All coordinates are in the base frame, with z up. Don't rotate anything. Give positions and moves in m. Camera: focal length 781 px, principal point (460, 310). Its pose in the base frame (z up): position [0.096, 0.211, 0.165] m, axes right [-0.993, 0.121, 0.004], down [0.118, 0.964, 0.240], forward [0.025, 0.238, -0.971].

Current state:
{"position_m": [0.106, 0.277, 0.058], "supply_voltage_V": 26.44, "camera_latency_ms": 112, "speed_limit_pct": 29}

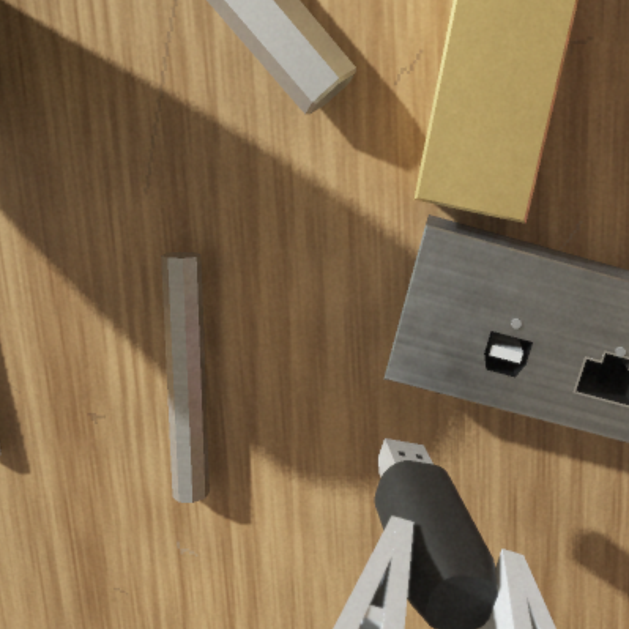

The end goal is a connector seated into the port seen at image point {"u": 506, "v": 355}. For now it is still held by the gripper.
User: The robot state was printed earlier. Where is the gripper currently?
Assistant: [0.106, 0.277, 0.058]
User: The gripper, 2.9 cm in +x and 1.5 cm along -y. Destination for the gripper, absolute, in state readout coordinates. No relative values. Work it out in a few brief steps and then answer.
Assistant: Now at [0.106, 0.277, 0.058]
Move by [0.029, -0.015, 0.000]
x: 0.106 + 0.029 = 0.135
y: 0.277 - 0.015 = 0.262
z: 0.058 + 0.000 = 0.058
So: [0.135, 0.262, 0.058]
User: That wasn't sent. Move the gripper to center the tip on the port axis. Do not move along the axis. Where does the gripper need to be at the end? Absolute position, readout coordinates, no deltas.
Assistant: [0.083, 0.262, 0.058]
